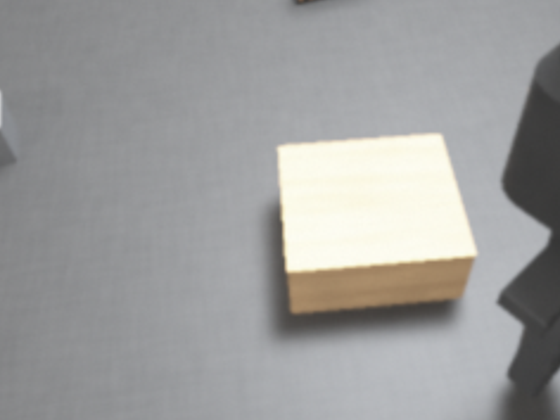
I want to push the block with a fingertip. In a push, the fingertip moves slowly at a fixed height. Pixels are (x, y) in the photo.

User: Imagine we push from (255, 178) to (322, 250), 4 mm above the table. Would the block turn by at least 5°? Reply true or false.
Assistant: true
